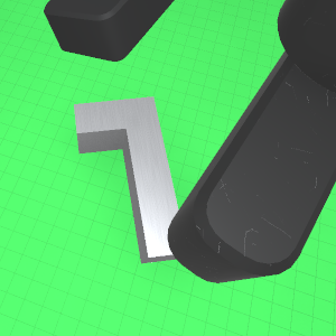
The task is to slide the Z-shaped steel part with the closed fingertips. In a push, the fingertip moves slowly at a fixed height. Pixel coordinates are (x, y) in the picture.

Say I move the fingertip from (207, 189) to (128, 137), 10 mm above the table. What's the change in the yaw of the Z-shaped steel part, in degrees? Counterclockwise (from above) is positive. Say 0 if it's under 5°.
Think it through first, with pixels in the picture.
In the picture, it goes mostly left.
The center of mass is at (147, 177).
The push's line passes above the center of mass.
Pushing left, above the center of mass, turns it counterclockwise.
Answer: 19
